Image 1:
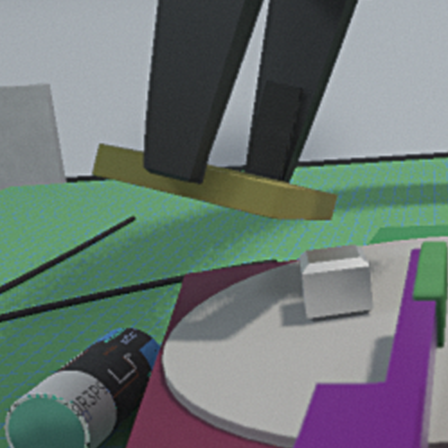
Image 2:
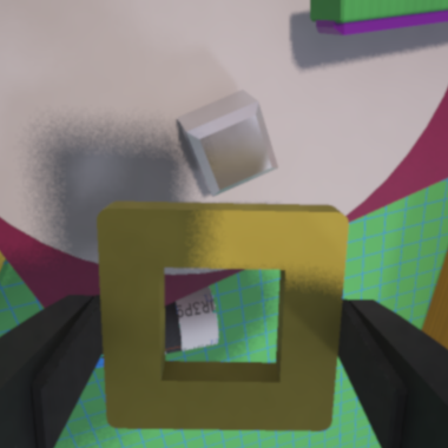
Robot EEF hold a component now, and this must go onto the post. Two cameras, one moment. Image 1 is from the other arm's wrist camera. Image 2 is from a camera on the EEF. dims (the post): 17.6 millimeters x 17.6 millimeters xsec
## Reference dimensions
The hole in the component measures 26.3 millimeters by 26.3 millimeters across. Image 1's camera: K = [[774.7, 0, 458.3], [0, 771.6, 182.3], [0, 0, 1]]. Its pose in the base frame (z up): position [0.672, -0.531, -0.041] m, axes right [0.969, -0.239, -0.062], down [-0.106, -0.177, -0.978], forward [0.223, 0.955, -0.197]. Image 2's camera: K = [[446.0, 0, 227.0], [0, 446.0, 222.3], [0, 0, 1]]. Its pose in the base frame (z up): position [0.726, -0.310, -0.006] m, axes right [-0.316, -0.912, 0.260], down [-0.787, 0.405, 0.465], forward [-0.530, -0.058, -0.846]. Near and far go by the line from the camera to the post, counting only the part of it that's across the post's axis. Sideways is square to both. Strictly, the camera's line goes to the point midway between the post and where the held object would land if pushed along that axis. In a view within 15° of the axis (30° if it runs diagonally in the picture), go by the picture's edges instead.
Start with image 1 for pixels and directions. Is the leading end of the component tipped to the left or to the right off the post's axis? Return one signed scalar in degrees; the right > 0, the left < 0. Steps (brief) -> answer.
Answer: Leading end at (222, 199)
10 mm back along its center line: (230, 165)
If it were straight, that would be at (218, 165)
The difference has a component of 12.3 px to the right
At about 3.7 px/mm, that's 12.3 / 3.7 = 3.3 mm
Its rear end leans asin(3.3 / 10) = 19° that way, so its leading end points to the left
Answer: -19

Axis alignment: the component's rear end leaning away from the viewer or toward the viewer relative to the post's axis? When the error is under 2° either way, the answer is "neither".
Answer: away

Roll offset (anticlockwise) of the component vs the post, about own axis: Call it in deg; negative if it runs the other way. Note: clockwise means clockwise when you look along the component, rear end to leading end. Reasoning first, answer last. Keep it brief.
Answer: Across its leading end, its midline runs from (140, 179) to (307, 220)
Matched to the post, that would run from (127, 179) to (311, 219)
So it's rolled about 22° clockwise
Answer: -22

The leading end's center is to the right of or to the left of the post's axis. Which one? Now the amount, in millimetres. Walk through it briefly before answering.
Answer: Leading end at (222, 199), post at (332, 253)
Gap along the axis ≈ 14.8 mm
Pushed straight on, it lands at (228, 249)
Its miss has a component of 102.6 px to the left
Scale that way ≈ 3.68 px/mm
Offset = 102.6 / 3.68 = 27.9 mm
Answer: 27.9 mm left

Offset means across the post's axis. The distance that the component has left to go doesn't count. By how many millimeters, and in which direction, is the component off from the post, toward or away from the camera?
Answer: 18.2 mm away from the camera

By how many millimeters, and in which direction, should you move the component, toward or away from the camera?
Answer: 18.2 mm toward the camera
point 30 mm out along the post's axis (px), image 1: (322, 145)
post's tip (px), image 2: (237, 153)
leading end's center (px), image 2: (221, 310)
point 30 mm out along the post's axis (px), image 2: (285, 211)
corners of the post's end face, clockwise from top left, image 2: (199, 139), (255, 114), (271, 167), (219, 190)
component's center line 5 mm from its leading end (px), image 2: (221, 320)
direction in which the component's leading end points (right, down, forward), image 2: [-0.01, -0.23, 0.97]
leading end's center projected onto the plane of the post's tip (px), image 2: (207, 274)

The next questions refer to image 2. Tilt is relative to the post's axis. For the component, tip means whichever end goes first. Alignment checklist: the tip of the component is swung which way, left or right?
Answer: right

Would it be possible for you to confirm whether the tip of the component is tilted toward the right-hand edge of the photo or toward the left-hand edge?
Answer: It is tilted toward the right-hand edge.

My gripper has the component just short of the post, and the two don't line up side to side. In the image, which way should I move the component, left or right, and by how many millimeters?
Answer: Right, 20.5 mm

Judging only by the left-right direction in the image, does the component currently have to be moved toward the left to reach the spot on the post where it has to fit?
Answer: No
